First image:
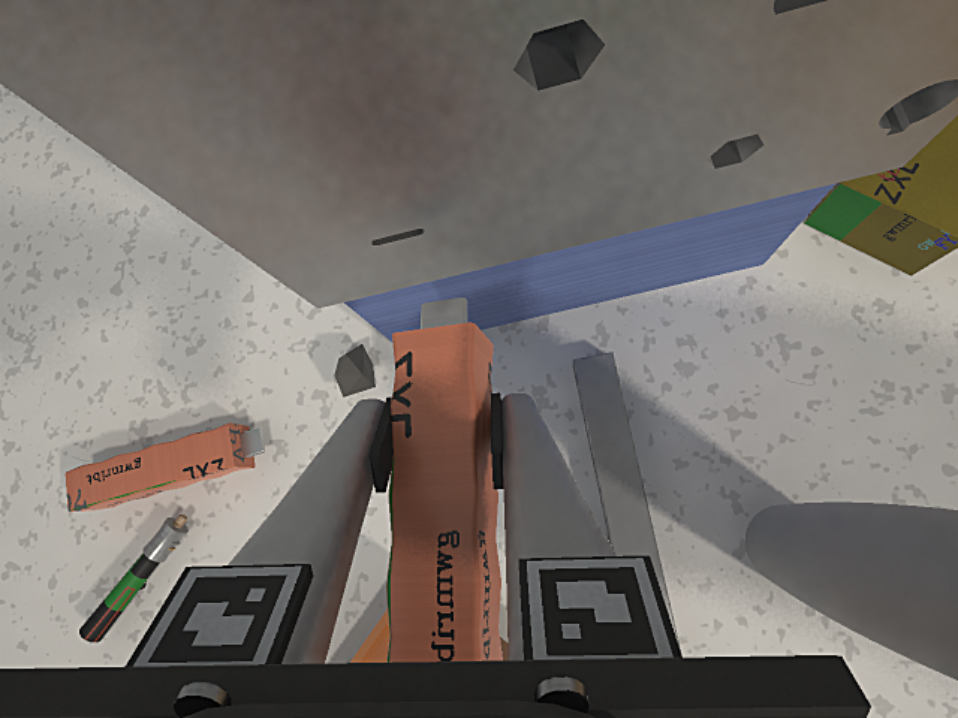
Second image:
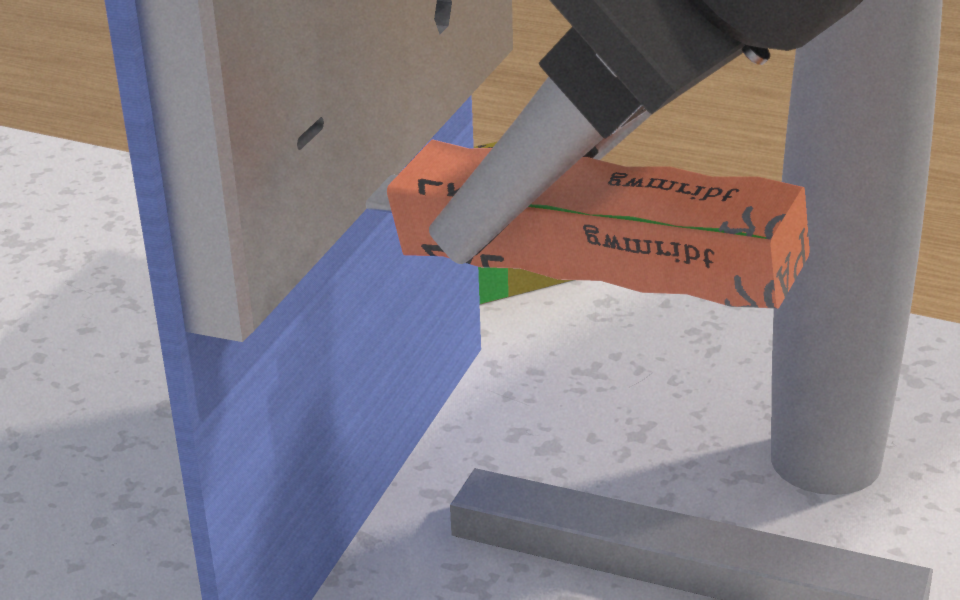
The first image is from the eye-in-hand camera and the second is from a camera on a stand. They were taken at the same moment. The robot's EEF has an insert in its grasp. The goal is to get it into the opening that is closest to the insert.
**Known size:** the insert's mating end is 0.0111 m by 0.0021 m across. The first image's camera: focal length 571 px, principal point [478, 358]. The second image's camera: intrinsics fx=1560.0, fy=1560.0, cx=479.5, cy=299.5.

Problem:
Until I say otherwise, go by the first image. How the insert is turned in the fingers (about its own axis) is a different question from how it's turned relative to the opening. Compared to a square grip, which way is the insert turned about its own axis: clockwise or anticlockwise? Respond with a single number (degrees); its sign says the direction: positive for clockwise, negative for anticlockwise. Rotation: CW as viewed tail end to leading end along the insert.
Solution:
-14

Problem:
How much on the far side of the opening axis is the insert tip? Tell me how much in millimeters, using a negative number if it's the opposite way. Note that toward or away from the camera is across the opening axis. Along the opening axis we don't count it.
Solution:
12.3

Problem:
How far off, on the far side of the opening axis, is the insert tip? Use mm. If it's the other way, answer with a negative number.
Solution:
12.3

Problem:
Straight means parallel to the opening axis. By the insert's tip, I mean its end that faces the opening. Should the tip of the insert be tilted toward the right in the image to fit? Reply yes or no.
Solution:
no

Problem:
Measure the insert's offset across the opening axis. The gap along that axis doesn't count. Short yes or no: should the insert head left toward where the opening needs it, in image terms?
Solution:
Yes

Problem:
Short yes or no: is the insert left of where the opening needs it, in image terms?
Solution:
No

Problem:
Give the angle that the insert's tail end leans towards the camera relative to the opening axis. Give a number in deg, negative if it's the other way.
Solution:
4

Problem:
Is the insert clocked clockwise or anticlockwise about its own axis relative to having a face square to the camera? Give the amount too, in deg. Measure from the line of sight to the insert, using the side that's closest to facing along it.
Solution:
21° anticlockwise

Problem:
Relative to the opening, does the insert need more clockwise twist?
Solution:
Yes.

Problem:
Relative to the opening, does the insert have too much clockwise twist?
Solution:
No.

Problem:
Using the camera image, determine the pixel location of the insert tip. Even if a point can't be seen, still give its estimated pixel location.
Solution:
[444, 301]

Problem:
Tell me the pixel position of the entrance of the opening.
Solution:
[397, 237]

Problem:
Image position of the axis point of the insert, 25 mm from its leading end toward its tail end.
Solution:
[444, 410]

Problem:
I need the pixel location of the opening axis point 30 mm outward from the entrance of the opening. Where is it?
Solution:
[421, 375]

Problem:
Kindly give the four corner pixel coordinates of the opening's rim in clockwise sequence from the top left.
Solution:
[368, 241], [422, 227], [425, 233], [373, 246]

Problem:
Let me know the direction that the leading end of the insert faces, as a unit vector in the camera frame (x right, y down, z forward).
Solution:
[-0.02, -0.95, 0.31]

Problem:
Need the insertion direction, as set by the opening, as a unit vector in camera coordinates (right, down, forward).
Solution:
[-0.19, -0.95, 0.24]

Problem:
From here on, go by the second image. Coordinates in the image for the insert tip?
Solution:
[379, 191]

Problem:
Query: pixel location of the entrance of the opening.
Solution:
[310, 133]

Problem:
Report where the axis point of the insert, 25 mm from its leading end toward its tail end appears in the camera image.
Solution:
[490, 206]

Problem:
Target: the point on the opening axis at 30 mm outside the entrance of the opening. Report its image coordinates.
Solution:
[456, 152]

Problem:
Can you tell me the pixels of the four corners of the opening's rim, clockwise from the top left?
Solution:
[296, 139], [322, 114], [324, 127], [298, 152]

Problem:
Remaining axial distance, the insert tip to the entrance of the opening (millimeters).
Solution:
11.2 mm

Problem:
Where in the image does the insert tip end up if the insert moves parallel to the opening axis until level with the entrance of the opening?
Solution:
[327, 184]

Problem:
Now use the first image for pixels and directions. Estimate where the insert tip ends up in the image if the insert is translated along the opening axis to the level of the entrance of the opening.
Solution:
[435, 256]

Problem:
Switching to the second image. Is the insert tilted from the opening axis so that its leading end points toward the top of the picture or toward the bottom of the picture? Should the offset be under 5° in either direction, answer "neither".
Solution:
neither

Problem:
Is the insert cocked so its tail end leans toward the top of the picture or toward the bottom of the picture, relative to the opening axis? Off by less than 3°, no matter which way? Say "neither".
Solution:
neither
